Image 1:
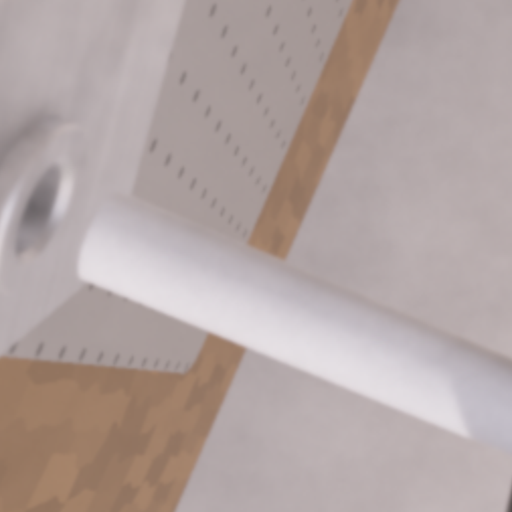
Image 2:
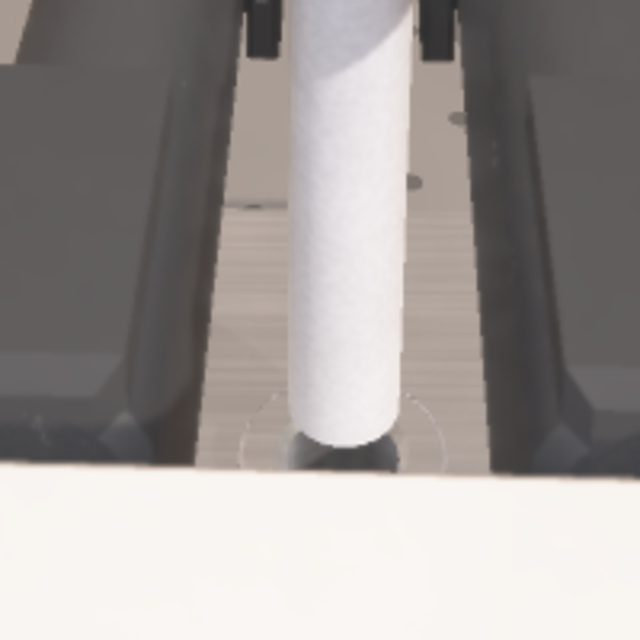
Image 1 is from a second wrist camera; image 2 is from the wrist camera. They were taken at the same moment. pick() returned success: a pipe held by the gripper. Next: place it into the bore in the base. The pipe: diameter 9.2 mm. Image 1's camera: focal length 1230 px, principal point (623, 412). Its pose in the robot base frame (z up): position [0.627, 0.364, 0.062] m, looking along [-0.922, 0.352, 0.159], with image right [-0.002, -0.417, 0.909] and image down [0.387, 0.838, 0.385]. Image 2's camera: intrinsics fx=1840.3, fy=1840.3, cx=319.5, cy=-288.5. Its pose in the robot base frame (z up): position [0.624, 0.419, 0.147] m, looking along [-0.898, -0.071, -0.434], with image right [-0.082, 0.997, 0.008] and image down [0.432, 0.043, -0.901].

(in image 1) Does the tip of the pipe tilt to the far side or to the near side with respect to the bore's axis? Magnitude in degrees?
0°
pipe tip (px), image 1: (101, 235)
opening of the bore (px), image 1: (44, 211)
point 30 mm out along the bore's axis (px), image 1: (340, 334)
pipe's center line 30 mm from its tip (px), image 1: (393, 356)
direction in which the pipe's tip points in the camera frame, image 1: [-0.91, -0.39, -0.16]
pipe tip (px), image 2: (343, 402)
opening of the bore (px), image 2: (343, 451)
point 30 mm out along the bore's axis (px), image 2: (348, 170)
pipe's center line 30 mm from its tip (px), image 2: (349, 112)
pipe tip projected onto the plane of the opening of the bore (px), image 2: (342, 451)
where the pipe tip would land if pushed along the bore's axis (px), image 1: (44, 211)
